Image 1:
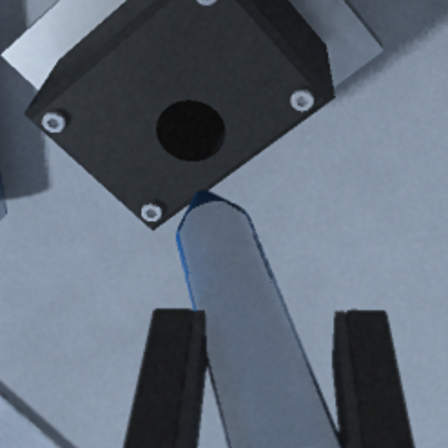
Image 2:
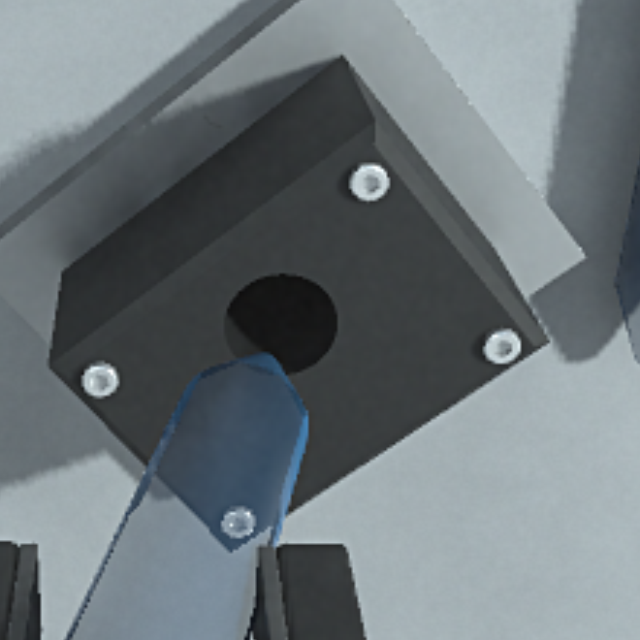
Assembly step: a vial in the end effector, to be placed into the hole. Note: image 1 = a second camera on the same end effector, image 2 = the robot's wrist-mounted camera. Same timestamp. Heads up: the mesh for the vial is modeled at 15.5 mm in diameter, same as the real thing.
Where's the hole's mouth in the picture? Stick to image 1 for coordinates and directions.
[191, 131]
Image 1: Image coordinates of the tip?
[202, 197]
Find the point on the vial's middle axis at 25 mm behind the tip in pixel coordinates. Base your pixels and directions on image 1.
[226, 268]
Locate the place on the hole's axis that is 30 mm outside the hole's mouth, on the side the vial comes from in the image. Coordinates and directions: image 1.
[176, 200]
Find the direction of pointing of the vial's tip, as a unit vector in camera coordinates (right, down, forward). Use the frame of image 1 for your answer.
[-0.24, -0.49, 0.84]
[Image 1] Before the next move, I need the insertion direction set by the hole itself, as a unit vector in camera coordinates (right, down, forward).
[0.01, -0.50, 0.87]
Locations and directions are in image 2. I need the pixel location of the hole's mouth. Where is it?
[280, 325]
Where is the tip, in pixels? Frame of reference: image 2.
[263, 366]
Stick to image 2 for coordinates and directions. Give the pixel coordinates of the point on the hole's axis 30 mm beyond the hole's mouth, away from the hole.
[302, 438]
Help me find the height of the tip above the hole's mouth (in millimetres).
20.8
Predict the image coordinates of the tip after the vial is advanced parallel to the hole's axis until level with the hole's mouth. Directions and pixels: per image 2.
[252, 294]
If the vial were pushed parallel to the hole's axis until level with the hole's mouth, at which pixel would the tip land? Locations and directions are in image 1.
[209, 150]
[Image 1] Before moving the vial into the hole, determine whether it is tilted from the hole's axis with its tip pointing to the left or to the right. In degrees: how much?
14° left
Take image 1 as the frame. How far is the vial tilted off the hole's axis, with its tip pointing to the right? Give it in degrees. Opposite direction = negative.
-14
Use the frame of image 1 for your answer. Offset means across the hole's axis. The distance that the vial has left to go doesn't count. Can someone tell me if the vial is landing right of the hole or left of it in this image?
It's landing right of it.
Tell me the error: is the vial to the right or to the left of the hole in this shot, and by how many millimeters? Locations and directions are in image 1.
To the right, 5.1 millimeters
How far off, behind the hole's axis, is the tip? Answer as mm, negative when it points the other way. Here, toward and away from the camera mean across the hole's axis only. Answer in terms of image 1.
4.0
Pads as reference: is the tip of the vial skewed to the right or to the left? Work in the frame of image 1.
Left
